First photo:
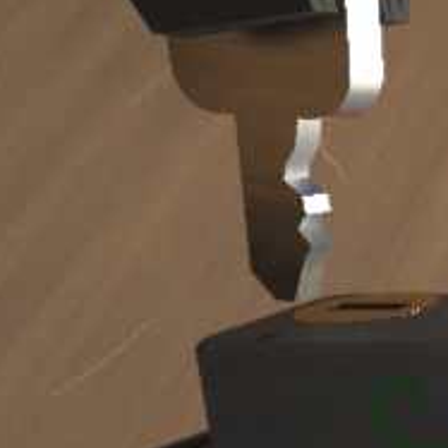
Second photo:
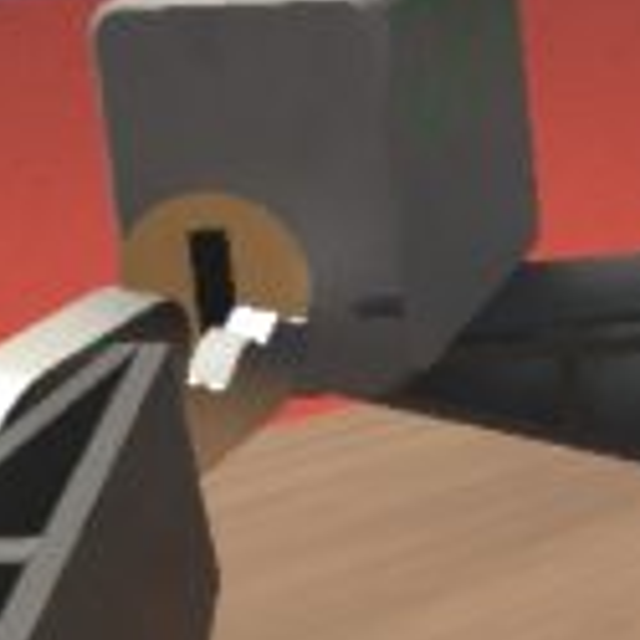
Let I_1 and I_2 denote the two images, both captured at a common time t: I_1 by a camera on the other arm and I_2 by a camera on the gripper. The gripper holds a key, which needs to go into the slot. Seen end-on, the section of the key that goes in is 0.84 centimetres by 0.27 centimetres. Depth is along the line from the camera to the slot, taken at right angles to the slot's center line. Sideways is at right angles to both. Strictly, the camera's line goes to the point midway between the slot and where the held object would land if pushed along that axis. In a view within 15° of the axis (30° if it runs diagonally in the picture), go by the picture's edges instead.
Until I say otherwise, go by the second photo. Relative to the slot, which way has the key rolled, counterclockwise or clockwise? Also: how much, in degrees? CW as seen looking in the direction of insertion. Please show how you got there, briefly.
Across its tip, its midline runs from (273, 333) to (309, 338)
Matched to the slot, that would run from (273, 336) to (309, 335)
So it's rolled about 11° clockwise
Answer: 11 degrees clockwise
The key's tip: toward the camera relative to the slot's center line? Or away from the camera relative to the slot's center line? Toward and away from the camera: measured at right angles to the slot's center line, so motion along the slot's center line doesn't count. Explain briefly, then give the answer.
The second photo: tip at (291, 335), slot at (214, 284)
The first photo: tip at (296, 298), slot at (369, 306)
Let g be the gap along the axis, d the offset away from the second photo's camera, and s the offset downward in the second photo
s ≈ 6.5 mm
In the second photo it looks -1.7 mm out along the axis: 0.53 g + 0.85 d - 0.03 s = -1.7
In the first photo it looks 1.8 mm out along the axis: 0.98 g + 0.21 d - 0.01 s = 1.8
Solving: g = 2.6 mm, d = -3.4 mm
Answer: toward
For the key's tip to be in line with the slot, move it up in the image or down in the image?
up
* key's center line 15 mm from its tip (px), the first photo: (284, 161)
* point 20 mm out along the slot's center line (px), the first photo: (347, 135)
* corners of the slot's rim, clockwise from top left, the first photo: (322, 310), (341, 303), (414, 303), (398, 310)
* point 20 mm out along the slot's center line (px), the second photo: (65, 395)
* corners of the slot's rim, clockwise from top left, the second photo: (186, 229), (227, 227), (241, 339), (200, 340)
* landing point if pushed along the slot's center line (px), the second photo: (306, 322)
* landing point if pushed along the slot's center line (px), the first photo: (300, 321)
